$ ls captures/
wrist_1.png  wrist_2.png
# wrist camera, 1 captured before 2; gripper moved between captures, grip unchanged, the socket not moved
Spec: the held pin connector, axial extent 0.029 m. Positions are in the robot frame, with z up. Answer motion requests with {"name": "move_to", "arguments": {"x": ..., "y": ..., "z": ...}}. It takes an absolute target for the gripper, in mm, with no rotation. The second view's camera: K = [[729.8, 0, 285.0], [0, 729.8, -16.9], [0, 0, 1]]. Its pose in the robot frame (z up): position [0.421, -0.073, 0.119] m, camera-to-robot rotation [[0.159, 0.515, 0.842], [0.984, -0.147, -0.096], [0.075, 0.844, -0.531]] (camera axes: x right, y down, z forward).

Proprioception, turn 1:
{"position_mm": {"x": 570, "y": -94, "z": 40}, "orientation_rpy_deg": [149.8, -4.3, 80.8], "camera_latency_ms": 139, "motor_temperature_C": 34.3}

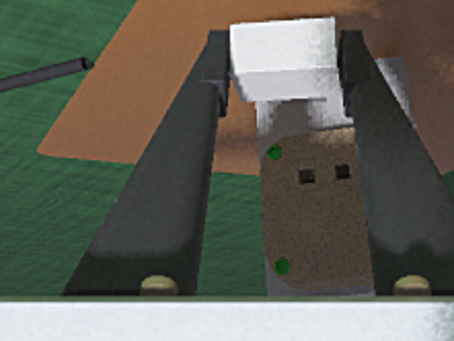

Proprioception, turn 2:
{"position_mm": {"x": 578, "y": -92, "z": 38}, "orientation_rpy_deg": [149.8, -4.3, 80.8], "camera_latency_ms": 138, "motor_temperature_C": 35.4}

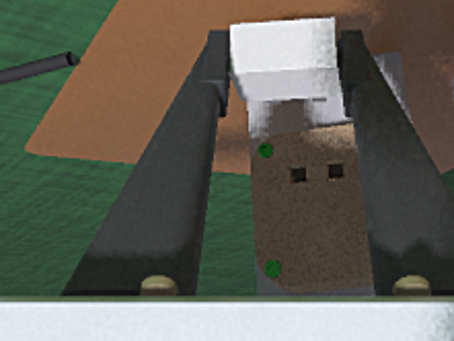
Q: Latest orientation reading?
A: [149.8, -4.3, 80.8]
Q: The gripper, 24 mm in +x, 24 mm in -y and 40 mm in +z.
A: {"name": "move_to", "arguments": {"x": 602, "y": -116, "z": 78}}
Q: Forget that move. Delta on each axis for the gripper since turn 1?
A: {"x": 8, "y": 2, "z": -2}
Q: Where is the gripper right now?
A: {"x": 578, "y": -92, "z": 38}
